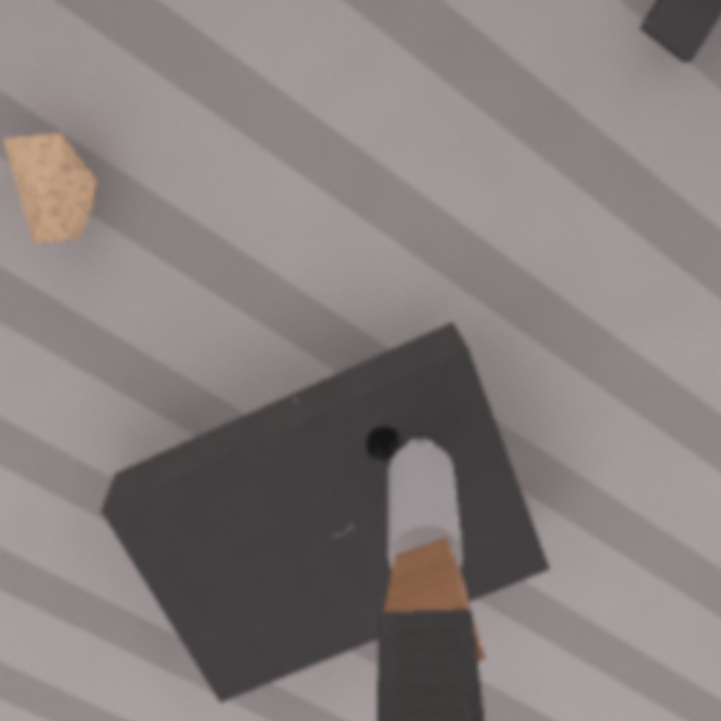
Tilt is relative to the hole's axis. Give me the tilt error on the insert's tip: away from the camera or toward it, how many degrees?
Toward the camera, 5°

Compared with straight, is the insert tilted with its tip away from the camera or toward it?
It's tilted with its tip toward the camera.

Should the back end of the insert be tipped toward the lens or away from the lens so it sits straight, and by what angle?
Toward the lens, 5°

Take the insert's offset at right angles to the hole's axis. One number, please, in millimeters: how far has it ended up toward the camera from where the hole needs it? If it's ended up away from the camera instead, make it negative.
-2.8 mm

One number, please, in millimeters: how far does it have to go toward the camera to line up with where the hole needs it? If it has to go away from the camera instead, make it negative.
+2.8 mm

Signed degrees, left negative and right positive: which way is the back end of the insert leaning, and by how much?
-7°

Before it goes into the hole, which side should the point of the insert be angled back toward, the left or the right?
It should be angled back toward the left.

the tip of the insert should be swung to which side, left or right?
left

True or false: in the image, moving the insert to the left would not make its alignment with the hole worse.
True
